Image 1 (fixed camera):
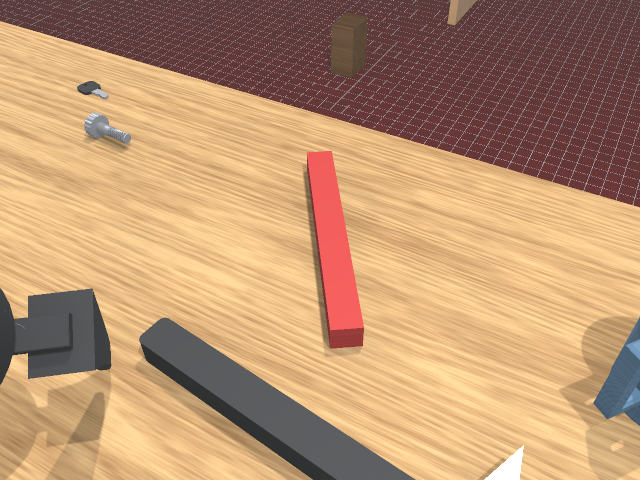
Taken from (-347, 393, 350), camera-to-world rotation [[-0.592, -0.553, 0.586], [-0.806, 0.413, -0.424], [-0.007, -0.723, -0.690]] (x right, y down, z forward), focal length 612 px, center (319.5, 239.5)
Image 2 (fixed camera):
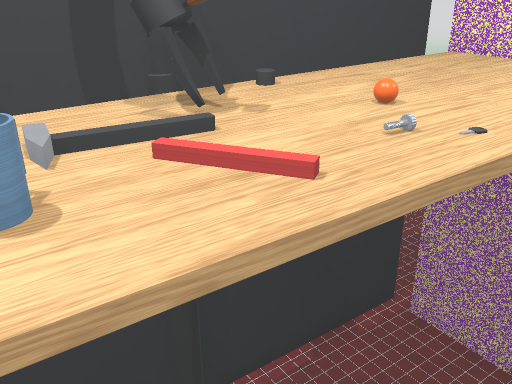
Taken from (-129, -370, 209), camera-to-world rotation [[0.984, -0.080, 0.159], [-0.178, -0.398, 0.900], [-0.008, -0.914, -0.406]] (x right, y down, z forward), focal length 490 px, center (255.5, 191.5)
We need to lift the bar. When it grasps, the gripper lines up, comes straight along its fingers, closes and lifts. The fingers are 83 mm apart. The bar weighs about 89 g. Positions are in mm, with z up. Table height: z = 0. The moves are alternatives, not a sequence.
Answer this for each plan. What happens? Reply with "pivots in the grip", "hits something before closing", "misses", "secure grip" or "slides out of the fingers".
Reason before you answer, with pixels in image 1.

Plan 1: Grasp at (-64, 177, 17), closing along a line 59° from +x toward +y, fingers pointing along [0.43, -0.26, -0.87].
Open fingertips: (279, 237) and (382, 230)
Their height above the table: 17 mm
Way in: clear.
The fingers overlap it by 7 mm from their tips.
Width at the pads: 22 mm
Once gripped, the pads press on it head-on.
Weight: about 89 g
Center of mass: (331, 236)
The pads can hold that.
Answer: secure grip

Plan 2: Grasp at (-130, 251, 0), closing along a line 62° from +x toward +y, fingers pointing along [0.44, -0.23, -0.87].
Open fingertips: (243, 354) and (361, 338)
Their height above the table: 0 mm
Way in: a finger hits the hammer at (231, 359).
Answer: hits something before closing
